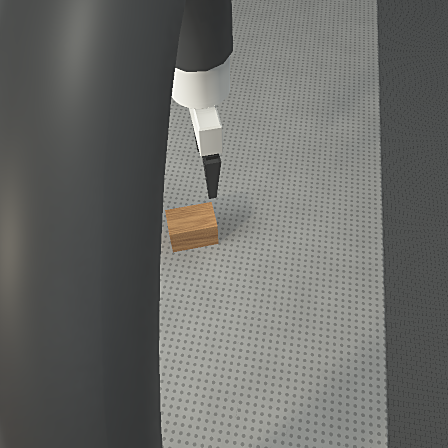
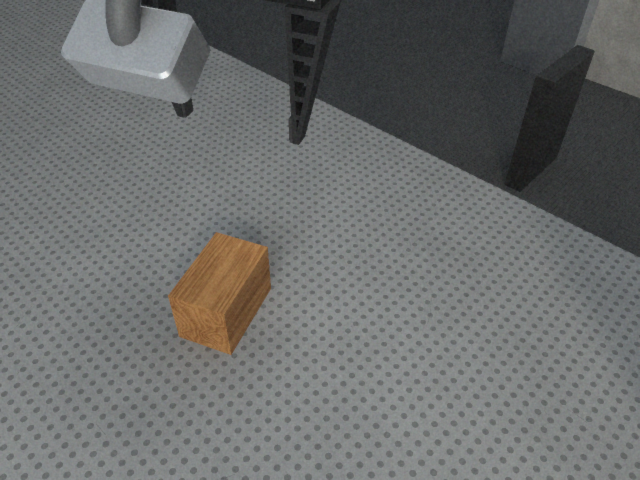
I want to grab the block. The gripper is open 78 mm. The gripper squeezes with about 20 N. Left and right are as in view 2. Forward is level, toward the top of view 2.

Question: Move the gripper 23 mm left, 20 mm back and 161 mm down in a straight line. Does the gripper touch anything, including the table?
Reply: No
